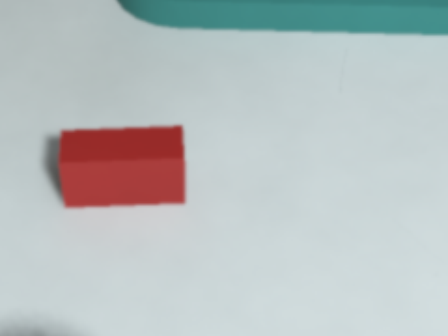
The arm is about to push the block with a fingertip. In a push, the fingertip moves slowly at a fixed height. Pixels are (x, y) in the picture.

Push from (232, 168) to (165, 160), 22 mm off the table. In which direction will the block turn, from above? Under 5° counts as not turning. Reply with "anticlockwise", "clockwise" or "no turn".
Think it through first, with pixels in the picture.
In the picture, it goes mostly left.
The center of mass is at (123, 167). Projected to the push's height, it's at (122, 157).
The push's line passes through the center of mass.
Pushing left, through the center of mass, slides it with almost no turn.
Answer: no turn
